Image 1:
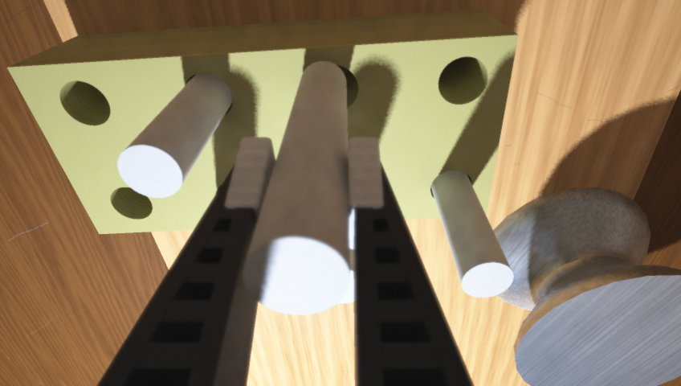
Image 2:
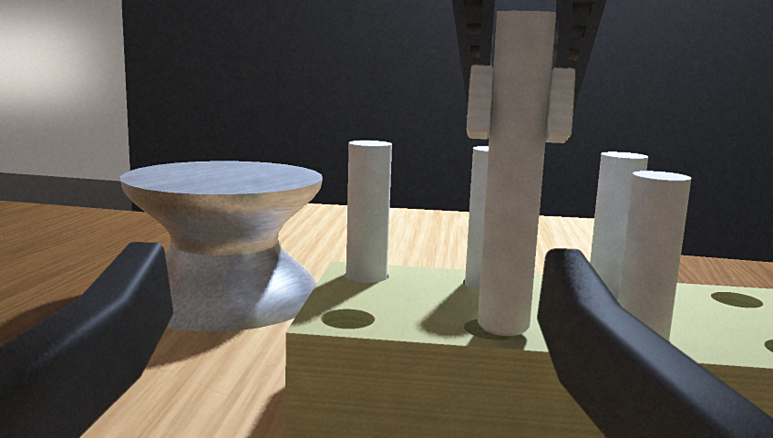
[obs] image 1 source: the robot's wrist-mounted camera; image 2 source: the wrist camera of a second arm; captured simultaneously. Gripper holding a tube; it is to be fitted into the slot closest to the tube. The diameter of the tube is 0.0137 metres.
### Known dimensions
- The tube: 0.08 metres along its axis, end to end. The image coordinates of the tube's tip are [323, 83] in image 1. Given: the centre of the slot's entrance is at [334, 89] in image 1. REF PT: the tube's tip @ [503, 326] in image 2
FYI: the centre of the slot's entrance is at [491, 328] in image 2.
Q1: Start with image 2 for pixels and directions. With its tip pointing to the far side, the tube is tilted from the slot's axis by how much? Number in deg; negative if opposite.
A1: 2

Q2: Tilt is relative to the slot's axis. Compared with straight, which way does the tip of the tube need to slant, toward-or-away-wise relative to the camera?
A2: Toward the camera

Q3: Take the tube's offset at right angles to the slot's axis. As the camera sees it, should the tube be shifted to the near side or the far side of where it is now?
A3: the far side

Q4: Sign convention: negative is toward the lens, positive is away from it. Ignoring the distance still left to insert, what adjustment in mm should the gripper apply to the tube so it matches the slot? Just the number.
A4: 2.6

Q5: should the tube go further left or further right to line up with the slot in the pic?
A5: further left

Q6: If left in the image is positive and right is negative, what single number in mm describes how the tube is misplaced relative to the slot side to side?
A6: -3.1 mm
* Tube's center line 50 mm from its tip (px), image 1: [312, 164]
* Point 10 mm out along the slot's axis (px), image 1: [333, 101]
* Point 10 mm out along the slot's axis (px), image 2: [494, 293]
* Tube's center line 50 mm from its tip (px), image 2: [517, 139]
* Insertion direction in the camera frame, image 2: [-0.03, 0.97, 0.22]
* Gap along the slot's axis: 2.2 mm
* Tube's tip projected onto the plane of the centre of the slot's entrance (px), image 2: [502, 333]
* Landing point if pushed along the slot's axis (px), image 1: [324, 80]
